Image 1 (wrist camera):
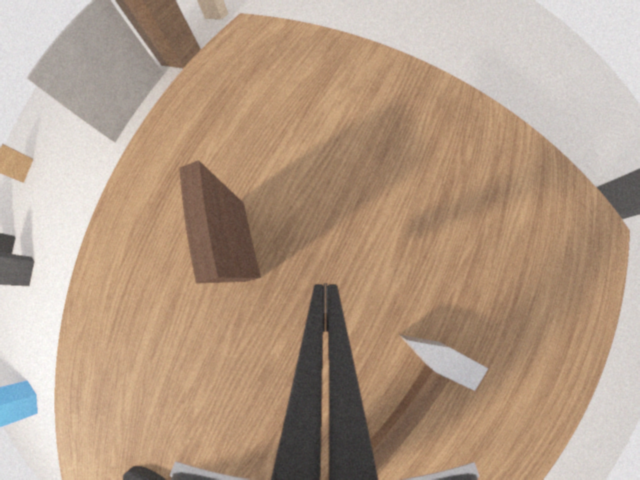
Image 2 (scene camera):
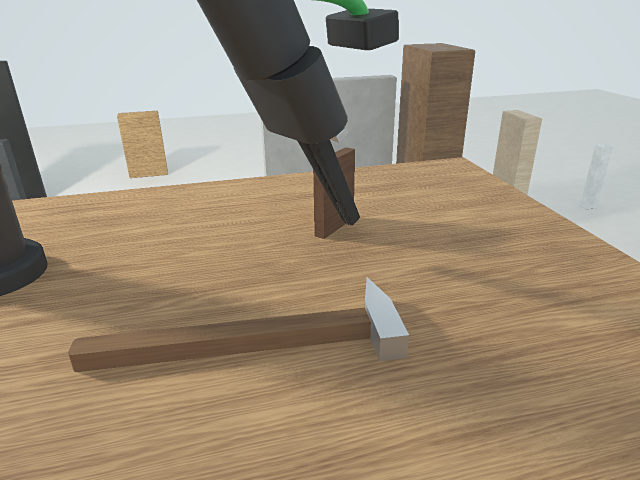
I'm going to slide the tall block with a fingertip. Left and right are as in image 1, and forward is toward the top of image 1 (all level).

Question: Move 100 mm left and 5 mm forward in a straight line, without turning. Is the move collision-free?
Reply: No
